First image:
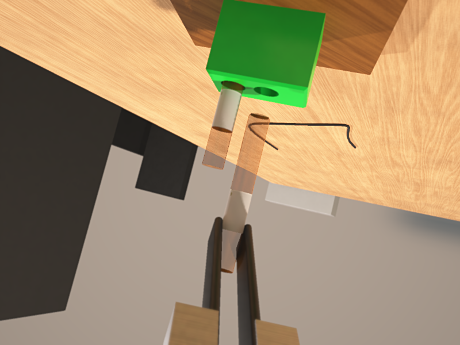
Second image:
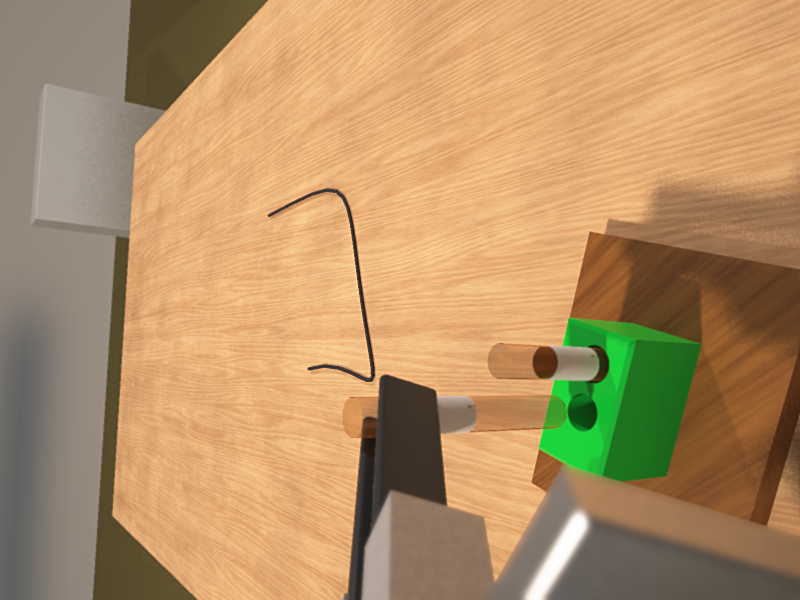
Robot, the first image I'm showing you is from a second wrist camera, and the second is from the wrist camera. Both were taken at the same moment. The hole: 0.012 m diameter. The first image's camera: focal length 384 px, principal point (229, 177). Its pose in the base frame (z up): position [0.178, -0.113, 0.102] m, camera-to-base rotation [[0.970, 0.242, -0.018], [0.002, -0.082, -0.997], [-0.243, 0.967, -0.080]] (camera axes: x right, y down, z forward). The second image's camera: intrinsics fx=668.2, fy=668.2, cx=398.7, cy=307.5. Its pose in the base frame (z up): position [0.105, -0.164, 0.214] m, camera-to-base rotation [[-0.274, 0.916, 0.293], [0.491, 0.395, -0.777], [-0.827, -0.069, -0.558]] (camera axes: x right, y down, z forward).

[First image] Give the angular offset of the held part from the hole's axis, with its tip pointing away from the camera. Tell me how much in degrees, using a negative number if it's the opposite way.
0
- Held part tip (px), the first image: (259, 116)
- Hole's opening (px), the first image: (266, 91)
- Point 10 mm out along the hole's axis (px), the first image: (261, 112)
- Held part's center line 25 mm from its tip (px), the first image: (246, 168)
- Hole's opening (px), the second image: (582, 412)
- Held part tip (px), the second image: (555, 411)
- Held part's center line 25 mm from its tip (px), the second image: (494, 413)
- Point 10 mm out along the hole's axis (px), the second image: (560, 413)
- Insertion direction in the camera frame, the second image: [0.83, 0.07, 0.56]
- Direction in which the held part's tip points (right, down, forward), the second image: [0.83, 0.07, 0.56]
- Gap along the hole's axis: 11.7 mm
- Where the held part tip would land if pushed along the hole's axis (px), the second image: (581, 411)
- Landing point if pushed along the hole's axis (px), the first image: (265, 92)
